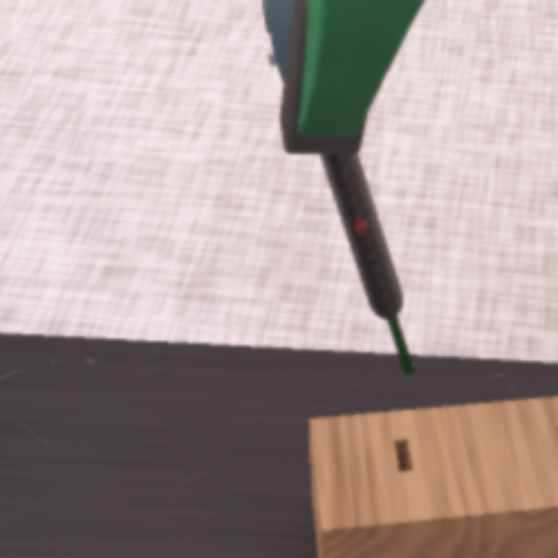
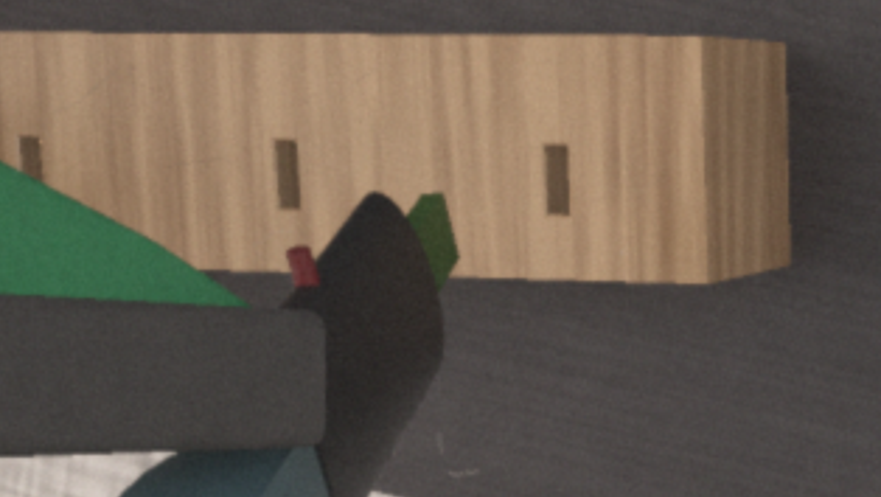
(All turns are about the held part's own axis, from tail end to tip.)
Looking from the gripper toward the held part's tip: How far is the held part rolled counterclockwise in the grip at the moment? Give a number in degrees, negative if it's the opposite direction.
6
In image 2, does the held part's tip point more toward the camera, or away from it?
Away
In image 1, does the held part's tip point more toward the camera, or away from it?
Away
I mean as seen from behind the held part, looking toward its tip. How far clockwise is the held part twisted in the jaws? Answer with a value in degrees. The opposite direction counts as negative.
-6
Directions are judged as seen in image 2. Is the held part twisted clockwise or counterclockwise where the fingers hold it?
Counterclockwise
